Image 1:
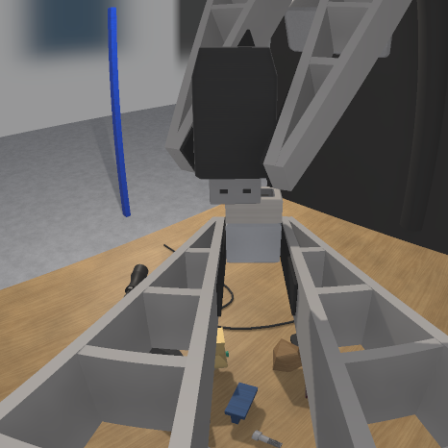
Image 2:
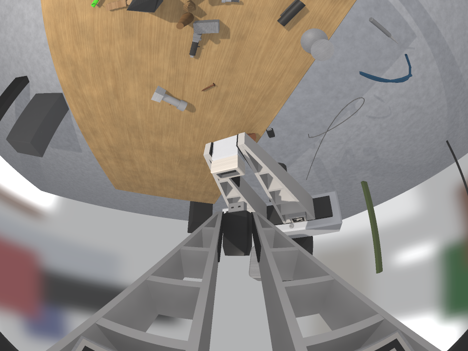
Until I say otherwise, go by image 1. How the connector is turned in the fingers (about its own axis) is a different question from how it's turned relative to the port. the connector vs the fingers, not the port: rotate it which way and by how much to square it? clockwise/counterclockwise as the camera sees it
clockwise, 29°
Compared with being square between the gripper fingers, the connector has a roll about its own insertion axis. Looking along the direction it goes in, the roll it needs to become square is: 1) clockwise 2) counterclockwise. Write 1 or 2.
1
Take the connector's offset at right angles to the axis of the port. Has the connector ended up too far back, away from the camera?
No
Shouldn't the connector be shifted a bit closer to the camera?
No
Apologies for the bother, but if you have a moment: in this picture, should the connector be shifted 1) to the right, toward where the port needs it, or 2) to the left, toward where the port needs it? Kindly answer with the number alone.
1
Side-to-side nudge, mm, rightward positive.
5.0 mm
